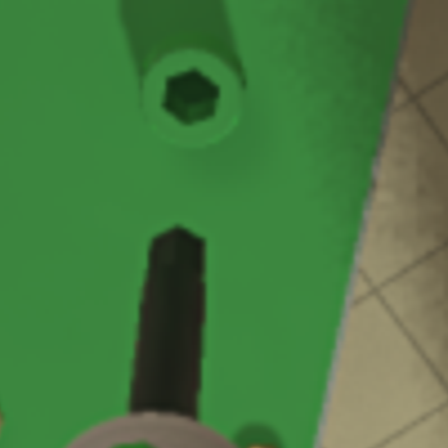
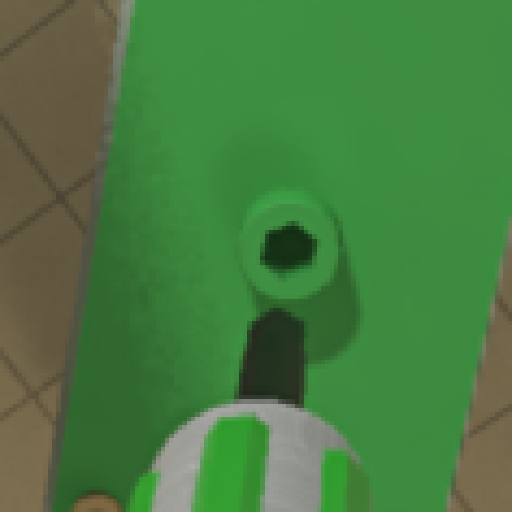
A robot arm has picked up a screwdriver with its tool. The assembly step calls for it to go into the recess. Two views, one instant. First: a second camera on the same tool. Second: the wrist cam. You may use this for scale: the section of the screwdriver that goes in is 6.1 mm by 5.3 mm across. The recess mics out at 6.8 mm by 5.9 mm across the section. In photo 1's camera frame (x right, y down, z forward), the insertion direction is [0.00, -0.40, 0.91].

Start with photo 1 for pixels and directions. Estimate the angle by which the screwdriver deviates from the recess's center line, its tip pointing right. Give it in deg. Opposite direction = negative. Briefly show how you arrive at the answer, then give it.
Tip at (178, 252)
30 mm back along its center line: (165, 385)
If it were straight, that would be at (161, 376)
The difference has a component of 5.3 px right
At about 11.62 px/mm, that's 5.3 / 11.62 = 0.5 mm
Its rear end leans asin(0.5 / 30) = 1° that way, so its tip points left
Answer: -1
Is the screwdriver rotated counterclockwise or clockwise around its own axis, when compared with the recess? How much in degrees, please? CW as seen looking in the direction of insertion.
counterclockwise, 11°
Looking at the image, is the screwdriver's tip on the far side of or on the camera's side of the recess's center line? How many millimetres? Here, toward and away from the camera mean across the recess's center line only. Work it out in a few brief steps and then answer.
Photo 1: tip at (178, 252), recess at (190, 97)
Photo 2: tip at (277, 336), recess at (289, 251)
Let g be the gap along the axis, d the offset away from photo 1's camera, and s the offset to the right in photo 1
s ≈ 0.9 mm
In photo 1 it looks 14.8 mm out along the axis: 0.31 g + 0.95 d = 14.8
In photo 2 it looks 8.0 mm out along the axis: 0.25 g - 0.97 d - 0.09 s = 8.0
Solving: g = 40.9 mm, d = 2.2 mm
Answer: far side, 2.2 mm
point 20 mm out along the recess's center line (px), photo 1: (182, 157)
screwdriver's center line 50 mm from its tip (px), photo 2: (258, 494)
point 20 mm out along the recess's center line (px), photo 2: (286, 300)
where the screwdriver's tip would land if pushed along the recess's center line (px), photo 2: (284, 231)
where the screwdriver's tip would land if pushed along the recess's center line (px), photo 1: (196, 117)
